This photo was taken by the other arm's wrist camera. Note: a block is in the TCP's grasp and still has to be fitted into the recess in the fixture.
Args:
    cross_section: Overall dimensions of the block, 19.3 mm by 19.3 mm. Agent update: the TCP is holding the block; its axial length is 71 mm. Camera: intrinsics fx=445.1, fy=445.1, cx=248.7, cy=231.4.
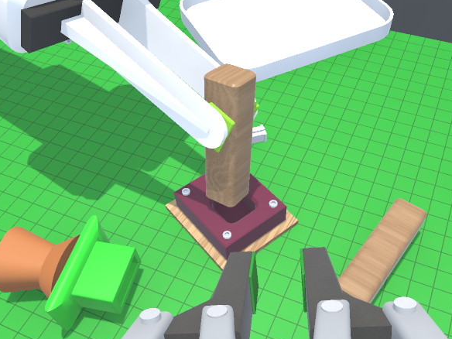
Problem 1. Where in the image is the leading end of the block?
[227, 194]
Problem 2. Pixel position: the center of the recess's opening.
[233, 203]
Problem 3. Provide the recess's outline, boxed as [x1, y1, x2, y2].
[209, 184, 258, 224]
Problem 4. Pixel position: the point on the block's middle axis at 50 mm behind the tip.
[229, 114]
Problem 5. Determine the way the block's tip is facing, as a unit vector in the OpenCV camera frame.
[-0.05, 0.73, 0.68]
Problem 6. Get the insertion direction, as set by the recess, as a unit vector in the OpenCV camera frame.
[0.03, 0.56, 0.83]
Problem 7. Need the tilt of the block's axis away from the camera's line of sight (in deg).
52°
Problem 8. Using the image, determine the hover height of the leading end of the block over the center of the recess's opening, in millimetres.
8 mm
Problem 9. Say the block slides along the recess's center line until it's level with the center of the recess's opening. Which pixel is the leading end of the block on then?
[228, 202]
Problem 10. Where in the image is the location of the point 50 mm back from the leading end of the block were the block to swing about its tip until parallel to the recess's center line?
[220, 128]
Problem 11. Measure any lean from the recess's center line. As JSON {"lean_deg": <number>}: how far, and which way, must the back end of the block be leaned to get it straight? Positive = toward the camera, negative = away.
{"lean_deg": 13}
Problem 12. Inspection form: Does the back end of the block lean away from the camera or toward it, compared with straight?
The back end leans 13° away from the camera.
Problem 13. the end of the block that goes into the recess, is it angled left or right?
left
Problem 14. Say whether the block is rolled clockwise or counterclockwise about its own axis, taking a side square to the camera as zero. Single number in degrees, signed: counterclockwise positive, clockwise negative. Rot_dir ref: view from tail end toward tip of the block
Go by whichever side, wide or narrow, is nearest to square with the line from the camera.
-34
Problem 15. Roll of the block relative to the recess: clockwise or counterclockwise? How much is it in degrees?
Counterclockwise, 18°
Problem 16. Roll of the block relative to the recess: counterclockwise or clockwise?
Counterclockwise
